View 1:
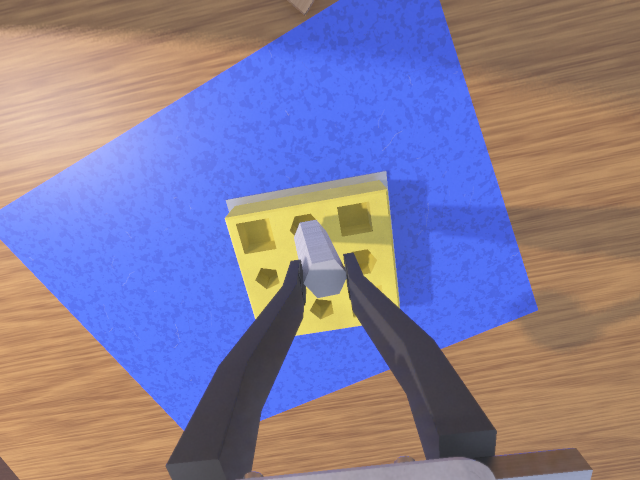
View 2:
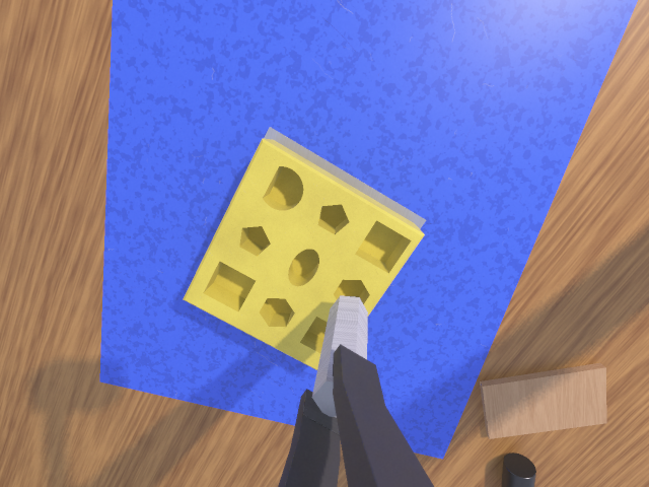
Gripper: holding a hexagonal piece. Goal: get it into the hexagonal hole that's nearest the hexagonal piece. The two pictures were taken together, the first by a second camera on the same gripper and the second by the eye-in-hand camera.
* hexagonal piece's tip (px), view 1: (310, 234)
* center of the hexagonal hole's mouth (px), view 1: (305, 228)
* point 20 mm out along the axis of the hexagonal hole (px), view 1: (304, 237)
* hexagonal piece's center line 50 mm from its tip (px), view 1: (320, 262)
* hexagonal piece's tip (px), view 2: (348, 310)
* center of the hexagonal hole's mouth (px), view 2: (351, 294)
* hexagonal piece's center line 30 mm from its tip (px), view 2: (345, 340)
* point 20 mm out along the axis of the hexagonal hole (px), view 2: (352, 307)
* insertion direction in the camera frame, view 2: [0.05, -0.28, 0.96]
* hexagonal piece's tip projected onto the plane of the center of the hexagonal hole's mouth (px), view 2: (348, 299)
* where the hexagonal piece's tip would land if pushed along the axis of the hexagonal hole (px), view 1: (310, 227)

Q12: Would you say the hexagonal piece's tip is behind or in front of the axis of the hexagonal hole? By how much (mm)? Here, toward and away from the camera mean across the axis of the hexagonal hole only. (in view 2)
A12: behind, 3.6 mm

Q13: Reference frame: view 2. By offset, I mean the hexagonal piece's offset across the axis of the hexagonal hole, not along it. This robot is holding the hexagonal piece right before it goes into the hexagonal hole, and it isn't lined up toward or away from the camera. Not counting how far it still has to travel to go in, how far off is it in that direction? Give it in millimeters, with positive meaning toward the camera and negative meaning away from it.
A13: -3.6 mm

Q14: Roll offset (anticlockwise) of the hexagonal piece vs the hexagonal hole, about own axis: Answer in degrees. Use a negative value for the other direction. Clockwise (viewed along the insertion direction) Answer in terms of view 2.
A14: -2

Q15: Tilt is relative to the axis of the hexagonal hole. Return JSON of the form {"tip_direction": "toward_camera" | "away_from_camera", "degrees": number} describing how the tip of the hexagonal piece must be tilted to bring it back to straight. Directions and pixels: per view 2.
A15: {"tip_direction": "away_from_camera", "degrees": 6}

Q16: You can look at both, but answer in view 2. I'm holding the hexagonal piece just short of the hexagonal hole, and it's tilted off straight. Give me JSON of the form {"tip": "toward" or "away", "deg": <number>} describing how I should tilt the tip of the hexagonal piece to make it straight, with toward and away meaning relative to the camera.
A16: {"tip": "away", "deg": 6}

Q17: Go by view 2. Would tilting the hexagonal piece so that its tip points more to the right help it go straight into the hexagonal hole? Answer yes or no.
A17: no

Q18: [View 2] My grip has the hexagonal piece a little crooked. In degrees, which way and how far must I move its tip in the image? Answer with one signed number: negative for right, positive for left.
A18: 5°
